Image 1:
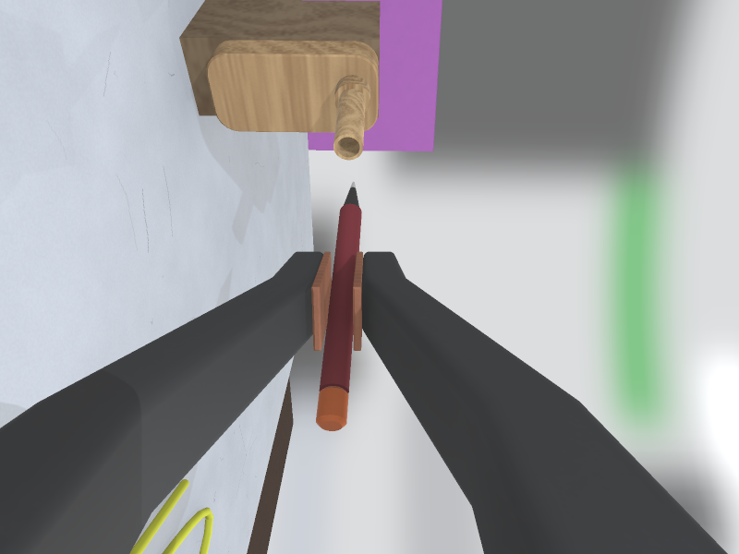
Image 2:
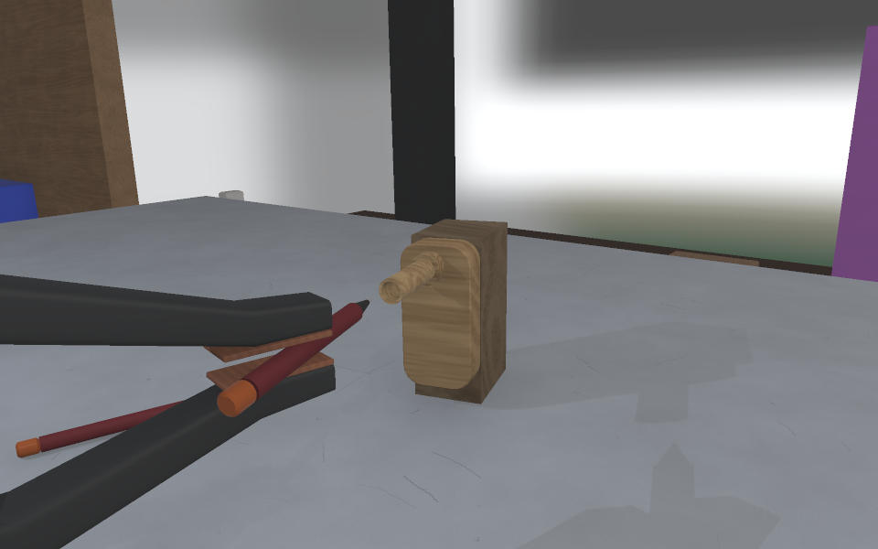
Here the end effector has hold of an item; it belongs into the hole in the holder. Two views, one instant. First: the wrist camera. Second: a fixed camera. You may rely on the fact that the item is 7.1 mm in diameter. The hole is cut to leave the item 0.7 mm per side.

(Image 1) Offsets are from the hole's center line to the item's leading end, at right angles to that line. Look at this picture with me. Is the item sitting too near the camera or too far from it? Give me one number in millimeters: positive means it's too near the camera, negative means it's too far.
-1 mm
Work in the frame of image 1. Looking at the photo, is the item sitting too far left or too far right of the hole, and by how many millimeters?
Too far right, 3 mm
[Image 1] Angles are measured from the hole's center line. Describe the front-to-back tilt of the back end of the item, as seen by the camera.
Leaning away from the camera
